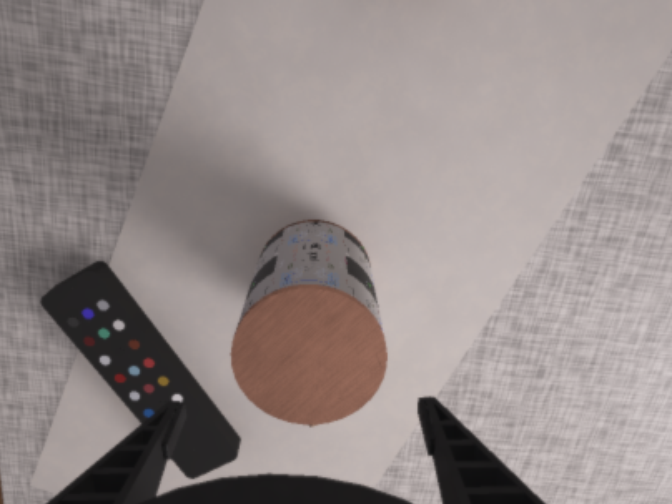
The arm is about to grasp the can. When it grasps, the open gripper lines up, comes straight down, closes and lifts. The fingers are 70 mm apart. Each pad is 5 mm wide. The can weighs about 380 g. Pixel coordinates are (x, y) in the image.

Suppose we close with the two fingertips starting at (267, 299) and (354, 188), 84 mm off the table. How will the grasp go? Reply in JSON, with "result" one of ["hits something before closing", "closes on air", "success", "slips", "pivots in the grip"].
{"result": "hits something before closing"}
